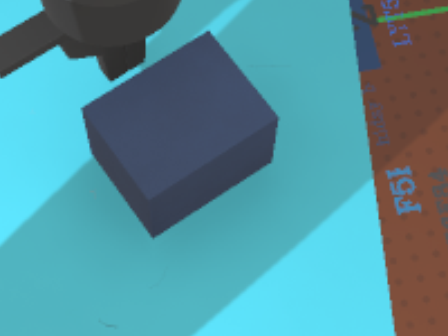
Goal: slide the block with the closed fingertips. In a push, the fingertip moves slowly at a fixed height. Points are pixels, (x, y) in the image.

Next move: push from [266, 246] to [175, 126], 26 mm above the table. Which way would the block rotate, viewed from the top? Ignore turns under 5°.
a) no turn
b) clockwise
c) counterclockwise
a
